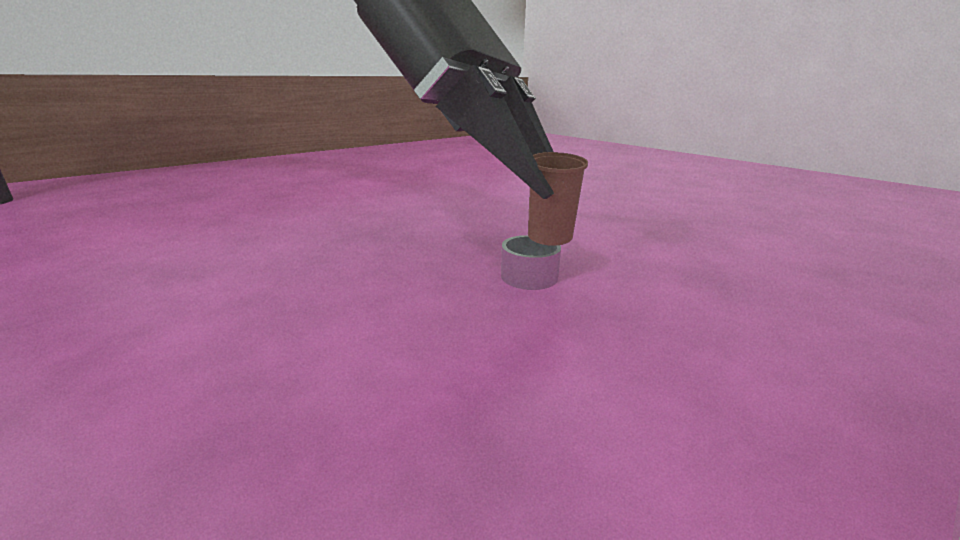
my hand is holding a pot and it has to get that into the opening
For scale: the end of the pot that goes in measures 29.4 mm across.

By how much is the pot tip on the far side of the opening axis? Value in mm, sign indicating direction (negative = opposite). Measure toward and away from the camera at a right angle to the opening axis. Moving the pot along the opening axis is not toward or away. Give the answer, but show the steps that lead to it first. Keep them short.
Tip at [550, 235], opening at [531, 245]
Gap along the axis ≈ 7.0 mm
Pushed straight in, it lands at [549, 245]
Its miss has a component of 1.8 px away from the camera
Scale that way ≈ 0.56 px/mm
Offset = 1.8 / 0.56 = 3.2 mm
Answer: 3.2

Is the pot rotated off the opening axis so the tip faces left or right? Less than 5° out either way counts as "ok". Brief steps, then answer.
Tip at [550, 235]
30 mm back along its center line: [554, 191]
If it were straight, that would be at [554, 190]
The difference has a component of 0.7 px right
At about 1.63 px/mm, that's 0.7 / 1.63 = 0.4 mm
Its rear end leans asin(0.4 / 30) = 1° that way, so its tip points left
Answer: ok

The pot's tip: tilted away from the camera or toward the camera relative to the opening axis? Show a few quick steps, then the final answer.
If it were straight, the pot would be seen about 70° from end-on
It's seen about 64° from end-on
Its rear end leans 70 - 64 = 6° toward the camera, so its tip points away from the camera
Answer: away
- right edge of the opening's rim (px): [556, 247]
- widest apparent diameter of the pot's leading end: 45 px
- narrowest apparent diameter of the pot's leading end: 20 px
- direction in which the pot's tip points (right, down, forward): [-0.01, 0.85, 0.52]
